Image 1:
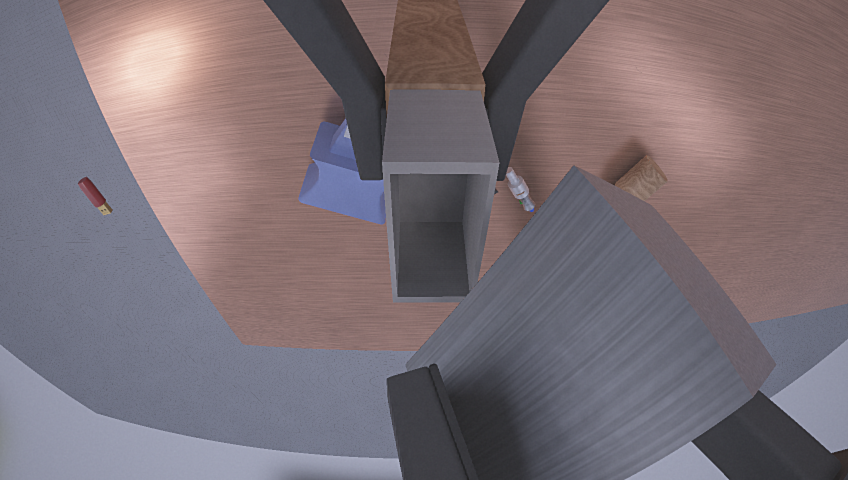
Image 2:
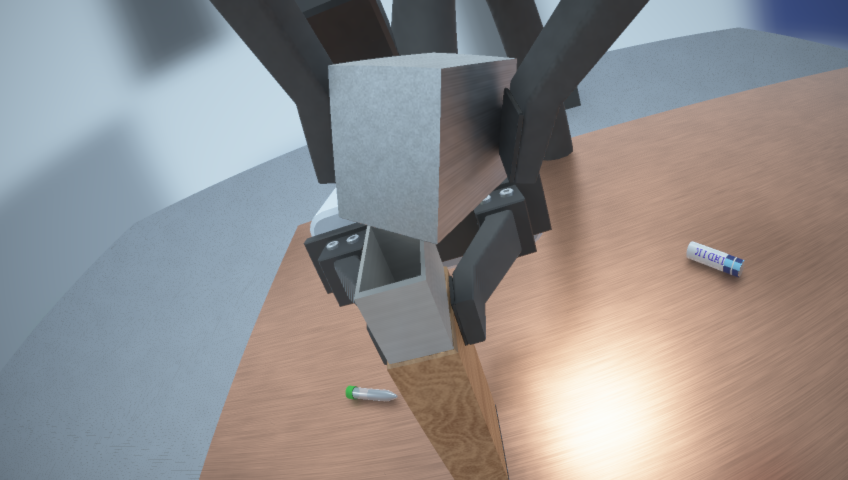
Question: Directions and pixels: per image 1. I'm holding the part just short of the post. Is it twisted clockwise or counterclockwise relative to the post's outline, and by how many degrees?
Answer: Clockwise, 30 degrees.
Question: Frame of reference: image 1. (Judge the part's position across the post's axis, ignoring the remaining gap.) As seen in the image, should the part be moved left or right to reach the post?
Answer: Left
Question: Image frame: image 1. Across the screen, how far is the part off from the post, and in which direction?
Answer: 12.2 mm to the right
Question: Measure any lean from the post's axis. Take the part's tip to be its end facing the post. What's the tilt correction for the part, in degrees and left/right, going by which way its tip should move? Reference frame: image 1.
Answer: 18° right
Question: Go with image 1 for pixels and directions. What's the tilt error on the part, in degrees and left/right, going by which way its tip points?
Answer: 18° left
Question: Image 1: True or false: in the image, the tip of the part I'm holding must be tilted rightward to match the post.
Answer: True
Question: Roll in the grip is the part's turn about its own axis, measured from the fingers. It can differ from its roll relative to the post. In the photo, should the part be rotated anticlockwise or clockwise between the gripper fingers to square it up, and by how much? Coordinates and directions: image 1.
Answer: It should be rotated 30° anticlockwise between the fingers.
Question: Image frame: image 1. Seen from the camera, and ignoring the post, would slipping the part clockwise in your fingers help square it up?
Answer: No
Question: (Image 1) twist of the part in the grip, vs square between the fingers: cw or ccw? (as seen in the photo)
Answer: cw
